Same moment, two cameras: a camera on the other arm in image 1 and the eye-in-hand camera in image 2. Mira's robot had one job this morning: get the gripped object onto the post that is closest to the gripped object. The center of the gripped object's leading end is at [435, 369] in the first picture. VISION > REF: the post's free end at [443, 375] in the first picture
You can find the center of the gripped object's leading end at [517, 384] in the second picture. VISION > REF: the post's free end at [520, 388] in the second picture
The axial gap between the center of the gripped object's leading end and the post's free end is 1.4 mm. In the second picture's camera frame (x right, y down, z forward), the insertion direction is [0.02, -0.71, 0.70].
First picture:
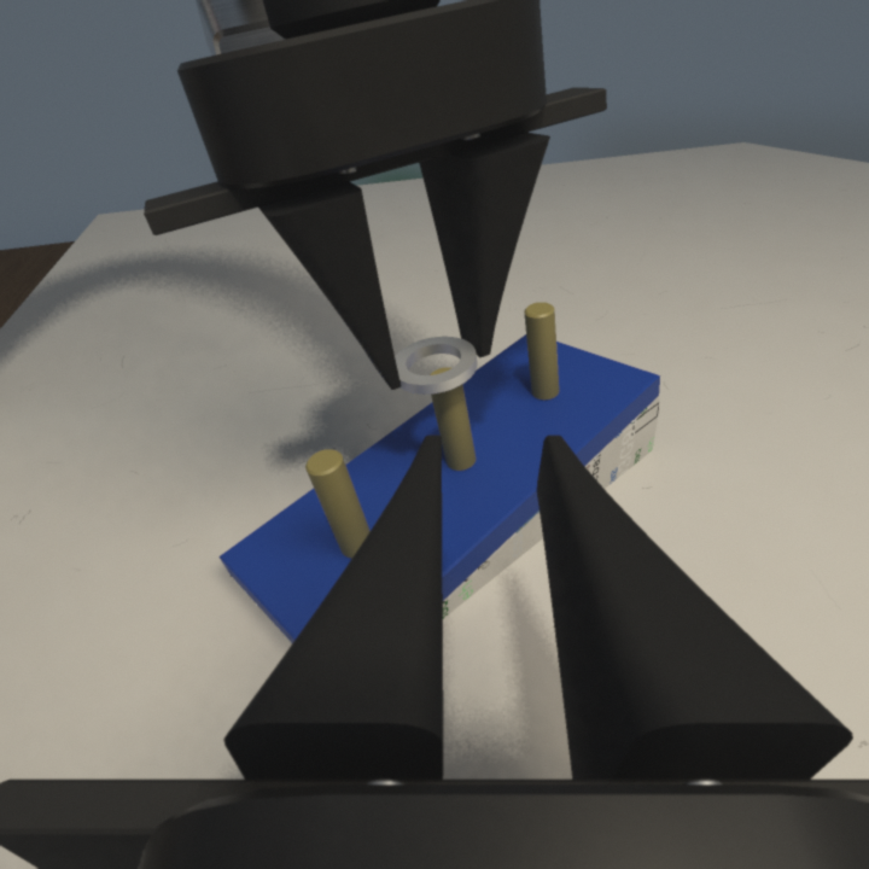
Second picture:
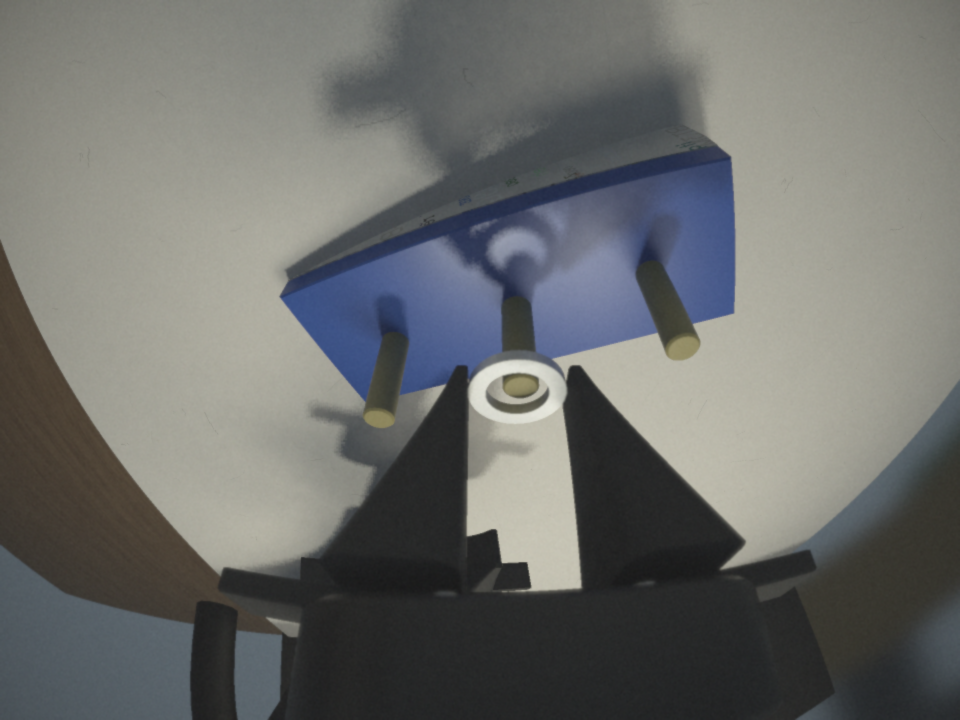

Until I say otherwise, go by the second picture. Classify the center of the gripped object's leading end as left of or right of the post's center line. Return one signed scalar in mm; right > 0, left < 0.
-1.1
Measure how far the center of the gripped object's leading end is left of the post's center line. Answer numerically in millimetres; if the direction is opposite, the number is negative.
1.1
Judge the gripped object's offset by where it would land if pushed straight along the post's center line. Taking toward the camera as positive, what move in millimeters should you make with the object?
-3.6 mm
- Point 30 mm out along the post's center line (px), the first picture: [427, 296]
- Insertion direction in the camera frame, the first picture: [0.17, 0.76, 0.62]
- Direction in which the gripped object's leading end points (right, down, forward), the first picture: [0.17, 0.76, 0.62]
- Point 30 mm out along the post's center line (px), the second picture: [524, 472]
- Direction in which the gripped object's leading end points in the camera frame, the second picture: [0.02, -0.71, 0.70]
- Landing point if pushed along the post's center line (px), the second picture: [516, 380]
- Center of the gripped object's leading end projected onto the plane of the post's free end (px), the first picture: [436, 372]
